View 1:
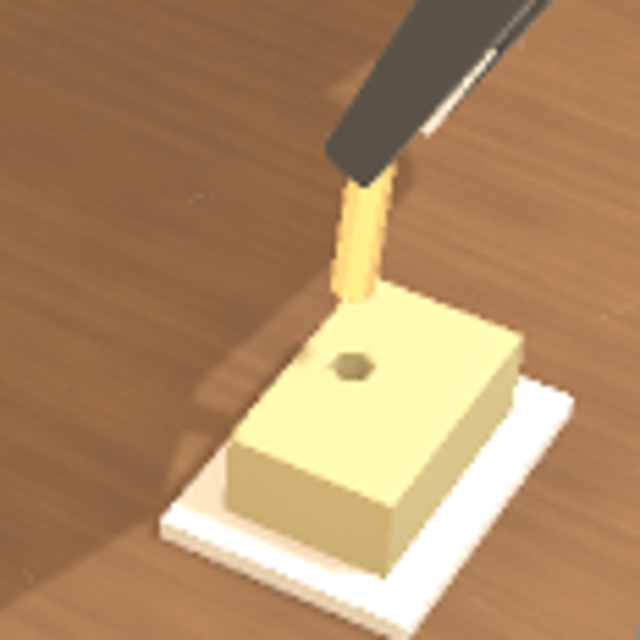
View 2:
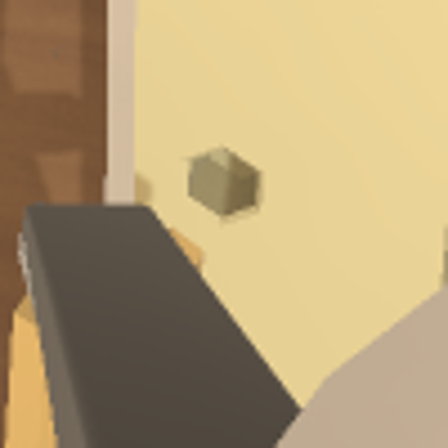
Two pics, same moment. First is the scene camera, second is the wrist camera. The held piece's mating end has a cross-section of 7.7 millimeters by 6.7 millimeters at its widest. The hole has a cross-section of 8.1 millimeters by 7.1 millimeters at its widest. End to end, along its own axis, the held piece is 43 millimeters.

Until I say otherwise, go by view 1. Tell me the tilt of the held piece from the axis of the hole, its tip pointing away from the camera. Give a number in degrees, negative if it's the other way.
-4

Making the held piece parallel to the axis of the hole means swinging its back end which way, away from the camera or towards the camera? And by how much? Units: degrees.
4 degrees towards

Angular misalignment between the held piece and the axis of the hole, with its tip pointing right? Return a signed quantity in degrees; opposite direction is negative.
-3

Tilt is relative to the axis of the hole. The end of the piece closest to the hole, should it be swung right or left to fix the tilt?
It should be swung right.

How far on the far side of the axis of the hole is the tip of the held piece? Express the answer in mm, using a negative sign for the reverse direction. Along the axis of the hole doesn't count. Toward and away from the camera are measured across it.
0.4
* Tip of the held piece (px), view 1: (352, 293)
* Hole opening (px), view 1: (351, 364)
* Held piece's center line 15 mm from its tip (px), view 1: (363, 222)
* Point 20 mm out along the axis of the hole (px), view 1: (359, 275)
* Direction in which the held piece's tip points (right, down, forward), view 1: [-0.10, 0.91, 0.41]
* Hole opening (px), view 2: (220, 186)
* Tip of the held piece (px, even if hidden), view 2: (169, 260)
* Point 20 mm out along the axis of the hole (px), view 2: (167, 283)
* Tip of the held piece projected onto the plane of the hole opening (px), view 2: (210, 185)
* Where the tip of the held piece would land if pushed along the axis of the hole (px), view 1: (346, 362)
